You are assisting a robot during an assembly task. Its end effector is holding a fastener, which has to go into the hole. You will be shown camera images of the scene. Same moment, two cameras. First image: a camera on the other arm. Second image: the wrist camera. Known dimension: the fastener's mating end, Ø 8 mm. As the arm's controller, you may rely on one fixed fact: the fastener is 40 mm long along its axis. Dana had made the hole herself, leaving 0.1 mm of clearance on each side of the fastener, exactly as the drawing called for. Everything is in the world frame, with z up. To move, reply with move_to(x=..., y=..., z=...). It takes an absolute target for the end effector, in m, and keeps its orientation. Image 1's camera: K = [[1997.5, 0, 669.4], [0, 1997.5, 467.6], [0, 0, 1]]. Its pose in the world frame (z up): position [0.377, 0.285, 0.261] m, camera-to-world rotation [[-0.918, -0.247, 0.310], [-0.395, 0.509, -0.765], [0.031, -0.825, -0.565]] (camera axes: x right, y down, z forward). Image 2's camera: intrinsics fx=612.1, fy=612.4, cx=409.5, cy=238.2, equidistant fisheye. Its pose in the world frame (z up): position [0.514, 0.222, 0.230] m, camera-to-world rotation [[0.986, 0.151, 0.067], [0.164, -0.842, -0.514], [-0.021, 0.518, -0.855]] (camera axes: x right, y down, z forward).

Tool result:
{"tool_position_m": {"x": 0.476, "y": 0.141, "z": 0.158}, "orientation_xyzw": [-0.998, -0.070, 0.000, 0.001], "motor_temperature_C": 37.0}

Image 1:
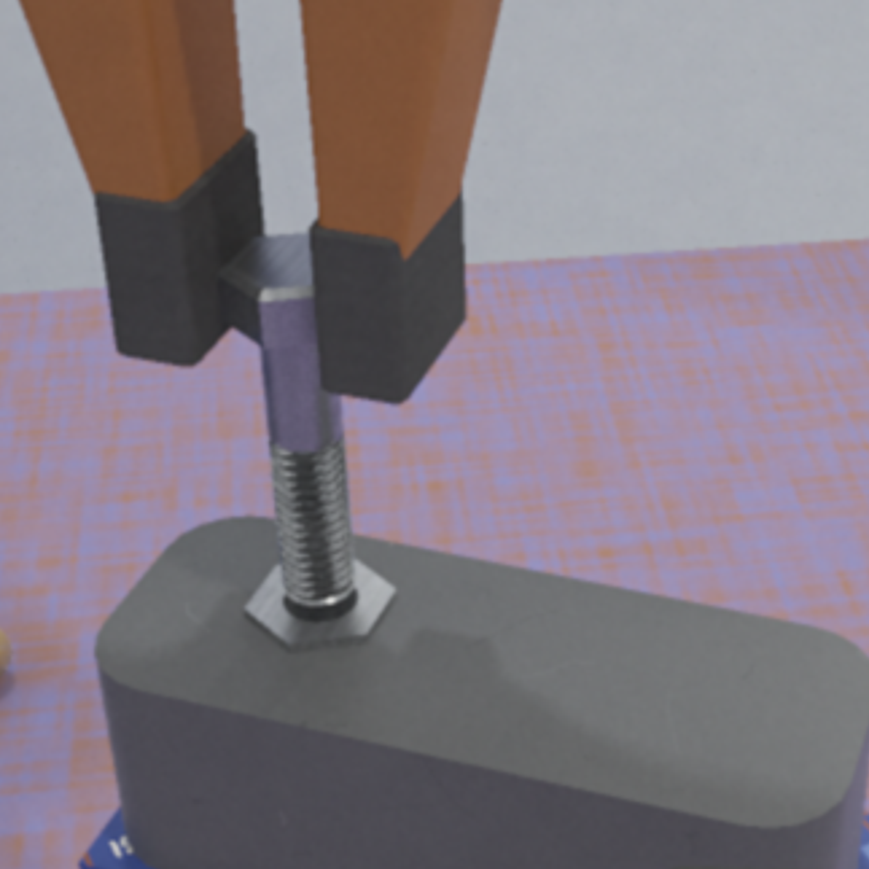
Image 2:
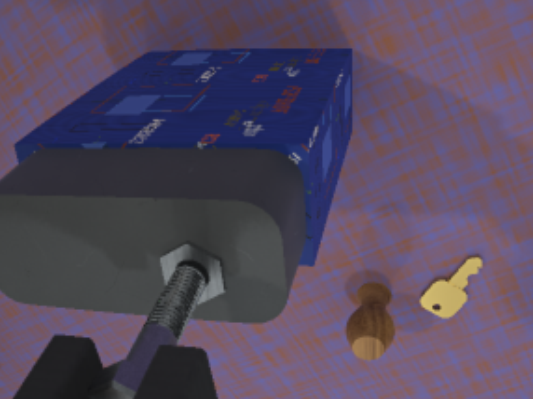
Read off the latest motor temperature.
37.0 C
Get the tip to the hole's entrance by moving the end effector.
move_to(x=0.476, y=0.141, z=0.156)
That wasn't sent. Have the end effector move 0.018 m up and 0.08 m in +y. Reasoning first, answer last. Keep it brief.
Now at {"x": 0.476, "y": 0.141, "z": 0.158}
Move by {"x": 0.000, "y": 0.080, "z": 0.018}
x: 0.476 + 0.000 = 0.476
y: 0.141 + 0.080 = 0.221
z: 0.158 + 0.018 = 0.176
Answer: move_to(x=0.476, y=0.221, z=0.176)
